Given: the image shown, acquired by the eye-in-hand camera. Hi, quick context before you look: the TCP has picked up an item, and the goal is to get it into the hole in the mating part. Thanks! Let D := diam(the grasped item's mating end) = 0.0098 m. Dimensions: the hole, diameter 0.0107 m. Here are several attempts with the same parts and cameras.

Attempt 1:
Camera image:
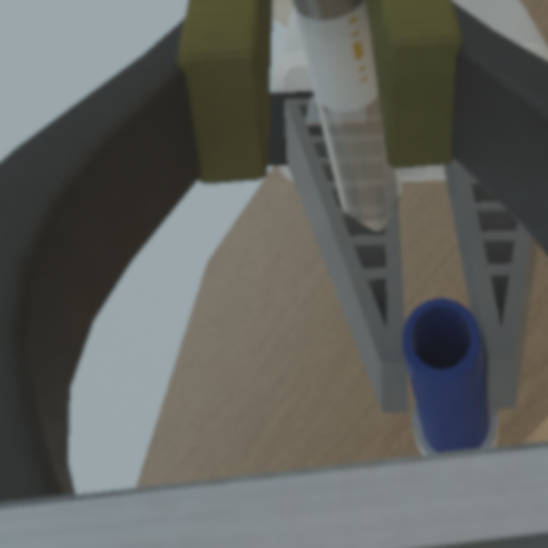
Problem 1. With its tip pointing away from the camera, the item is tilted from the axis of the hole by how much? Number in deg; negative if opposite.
1
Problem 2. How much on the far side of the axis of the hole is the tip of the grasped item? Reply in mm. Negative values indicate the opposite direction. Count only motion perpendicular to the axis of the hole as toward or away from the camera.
5.5
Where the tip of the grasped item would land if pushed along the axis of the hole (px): [397, 315]

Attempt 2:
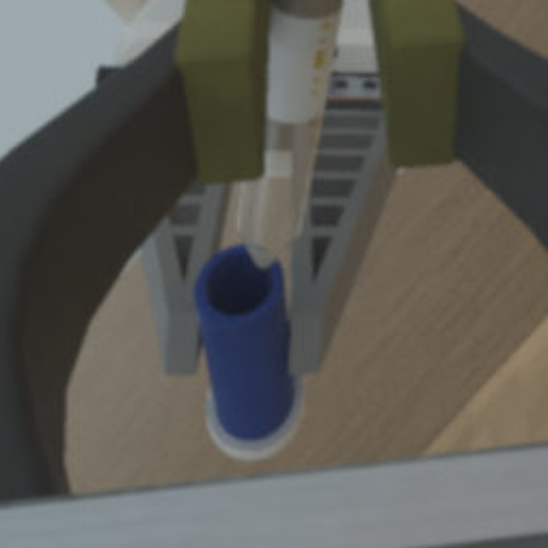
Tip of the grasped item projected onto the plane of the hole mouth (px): [265, 278]

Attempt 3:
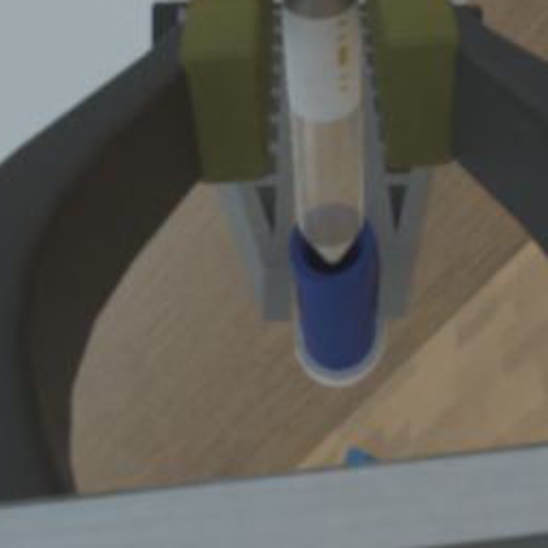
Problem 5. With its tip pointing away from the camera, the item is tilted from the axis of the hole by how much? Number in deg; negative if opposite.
-8
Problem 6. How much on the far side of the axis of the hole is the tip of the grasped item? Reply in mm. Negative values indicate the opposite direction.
-4.0
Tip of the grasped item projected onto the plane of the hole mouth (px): [333, 266]

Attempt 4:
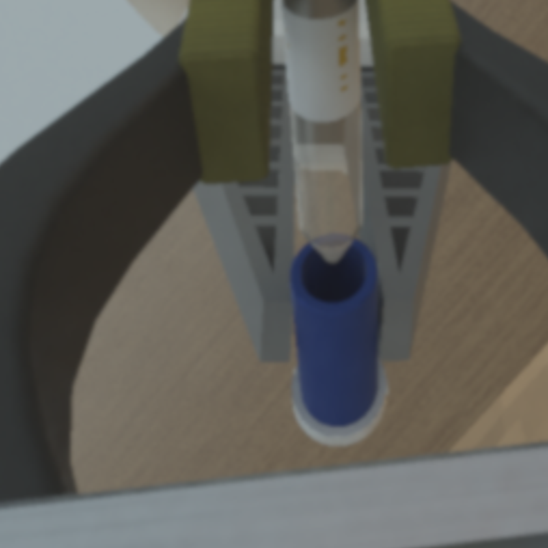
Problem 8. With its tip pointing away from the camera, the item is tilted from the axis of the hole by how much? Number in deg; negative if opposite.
0
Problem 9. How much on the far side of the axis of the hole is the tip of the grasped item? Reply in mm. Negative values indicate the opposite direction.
0.0
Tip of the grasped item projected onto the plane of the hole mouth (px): [333, 270]

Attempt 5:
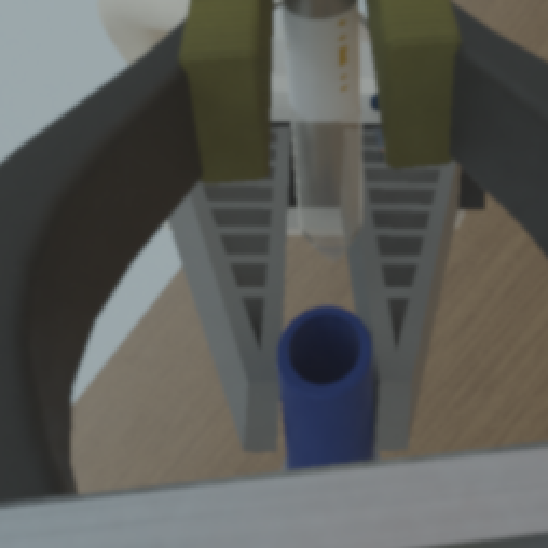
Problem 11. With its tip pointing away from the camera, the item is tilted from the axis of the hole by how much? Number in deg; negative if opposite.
4
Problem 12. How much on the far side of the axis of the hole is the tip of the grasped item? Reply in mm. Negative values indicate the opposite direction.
11.2
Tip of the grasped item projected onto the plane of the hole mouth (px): [334, 278]

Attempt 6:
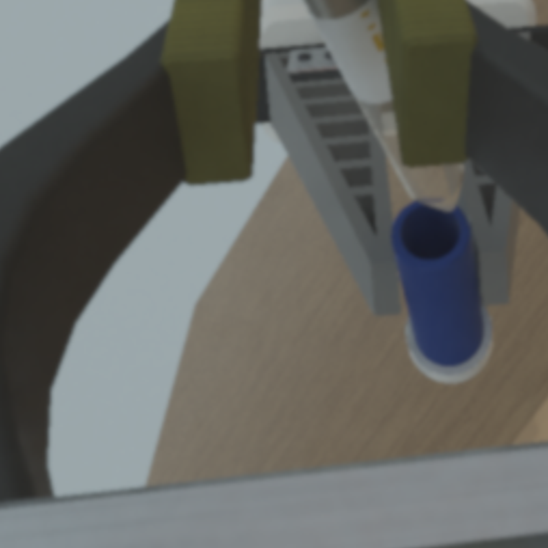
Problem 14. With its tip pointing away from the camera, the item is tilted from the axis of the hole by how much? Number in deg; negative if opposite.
3
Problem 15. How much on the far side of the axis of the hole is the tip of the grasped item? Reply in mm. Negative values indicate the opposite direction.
-4.1
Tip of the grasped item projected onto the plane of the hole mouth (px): [456, 248]

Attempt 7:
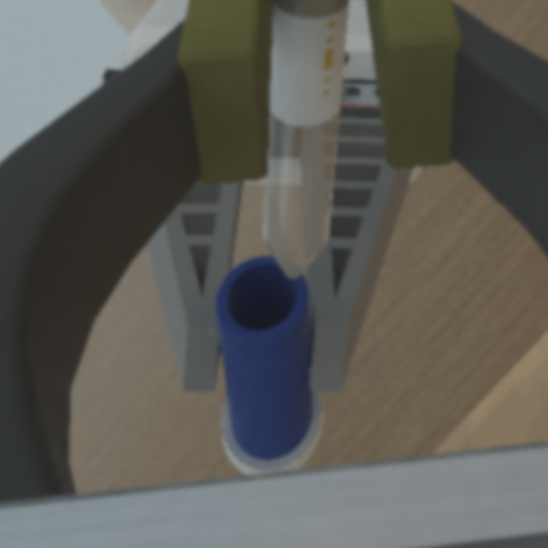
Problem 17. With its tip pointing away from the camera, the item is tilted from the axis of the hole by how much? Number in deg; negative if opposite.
-2
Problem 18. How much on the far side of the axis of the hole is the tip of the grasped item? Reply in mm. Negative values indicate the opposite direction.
1.8
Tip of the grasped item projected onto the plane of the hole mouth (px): [294, 280]

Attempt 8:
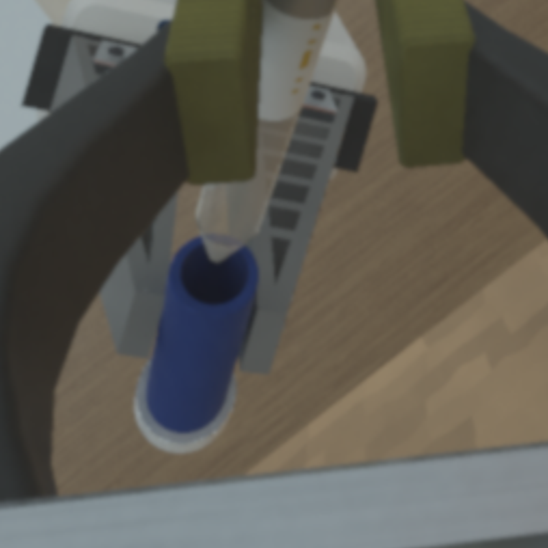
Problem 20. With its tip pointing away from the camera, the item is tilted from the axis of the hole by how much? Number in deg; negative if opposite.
0
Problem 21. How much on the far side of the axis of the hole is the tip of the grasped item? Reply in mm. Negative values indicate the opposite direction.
0.3
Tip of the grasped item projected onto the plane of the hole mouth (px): [213, 269]
